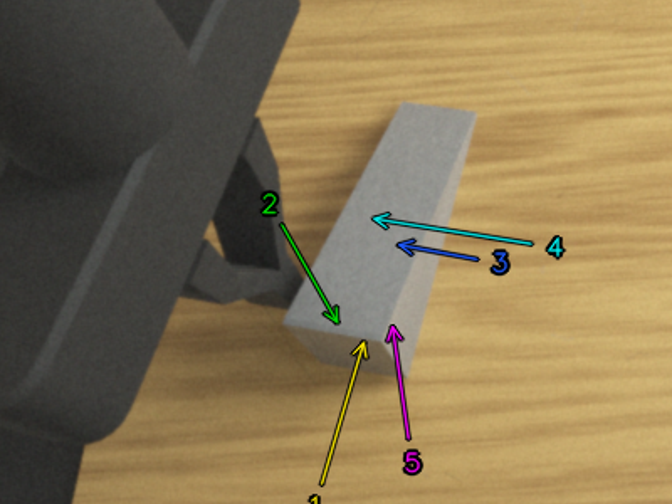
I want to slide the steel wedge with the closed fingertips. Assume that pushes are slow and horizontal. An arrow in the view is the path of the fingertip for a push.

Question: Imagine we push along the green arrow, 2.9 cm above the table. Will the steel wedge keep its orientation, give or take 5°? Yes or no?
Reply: No
